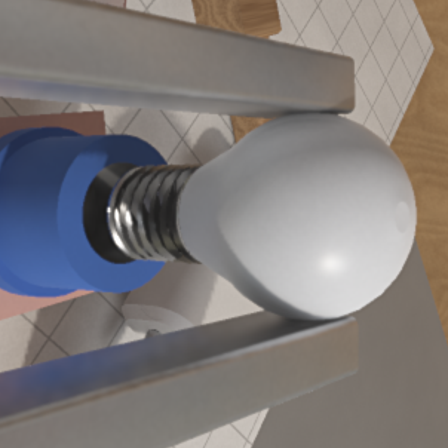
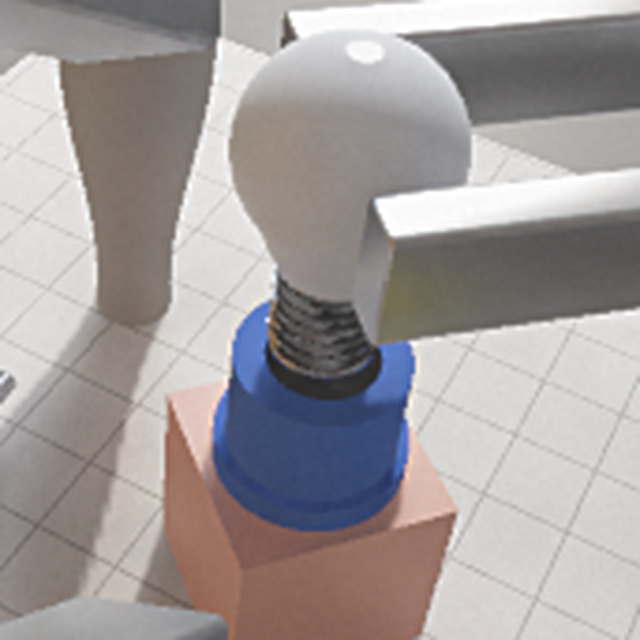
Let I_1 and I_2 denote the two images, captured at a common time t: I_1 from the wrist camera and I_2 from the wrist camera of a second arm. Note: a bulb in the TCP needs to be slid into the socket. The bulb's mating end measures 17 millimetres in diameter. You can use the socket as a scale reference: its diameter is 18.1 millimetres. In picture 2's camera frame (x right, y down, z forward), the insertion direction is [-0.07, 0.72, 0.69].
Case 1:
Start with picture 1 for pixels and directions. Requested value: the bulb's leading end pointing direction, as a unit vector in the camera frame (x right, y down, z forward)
[-0.86, 0.01, 0.51]
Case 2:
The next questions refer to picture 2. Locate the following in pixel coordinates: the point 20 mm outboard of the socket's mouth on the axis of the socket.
(338, 260)
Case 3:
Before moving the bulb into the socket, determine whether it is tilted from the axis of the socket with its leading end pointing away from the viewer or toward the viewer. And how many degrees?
0°
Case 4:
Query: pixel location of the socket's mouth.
(323, 355)
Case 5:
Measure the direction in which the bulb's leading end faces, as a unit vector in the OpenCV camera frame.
[-0.07, 0.72, 0.69]
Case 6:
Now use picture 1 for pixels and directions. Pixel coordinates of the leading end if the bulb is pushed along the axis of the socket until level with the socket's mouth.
(127, 212)
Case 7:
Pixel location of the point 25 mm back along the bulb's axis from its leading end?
(253, 214)
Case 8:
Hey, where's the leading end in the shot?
(142, 212)
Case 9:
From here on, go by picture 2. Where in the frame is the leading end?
(320, 340)
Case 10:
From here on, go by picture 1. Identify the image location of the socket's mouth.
(123, 213)
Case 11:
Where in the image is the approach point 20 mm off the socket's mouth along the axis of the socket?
(208, 214)
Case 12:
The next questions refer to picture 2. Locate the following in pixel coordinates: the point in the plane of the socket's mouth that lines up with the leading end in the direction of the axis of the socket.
(318, 356)
